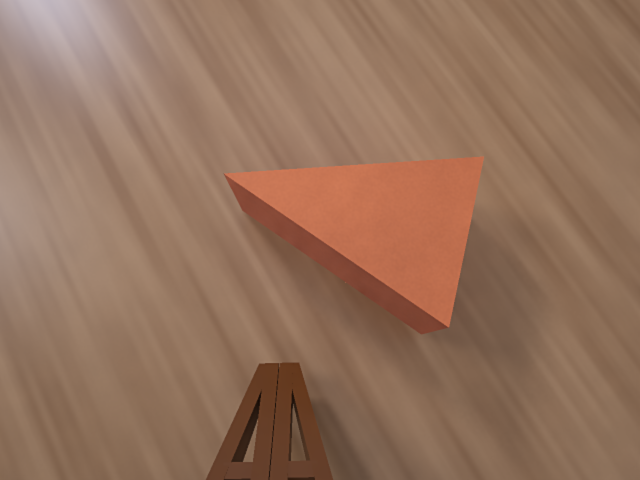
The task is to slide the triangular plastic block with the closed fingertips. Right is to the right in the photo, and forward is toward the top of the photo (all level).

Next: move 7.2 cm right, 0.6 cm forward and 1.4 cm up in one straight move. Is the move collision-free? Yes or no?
Yes

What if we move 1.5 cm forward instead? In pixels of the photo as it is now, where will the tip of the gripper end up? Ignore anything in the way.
(280, 309)

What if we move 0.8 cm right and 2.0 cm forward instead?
(310, 291)
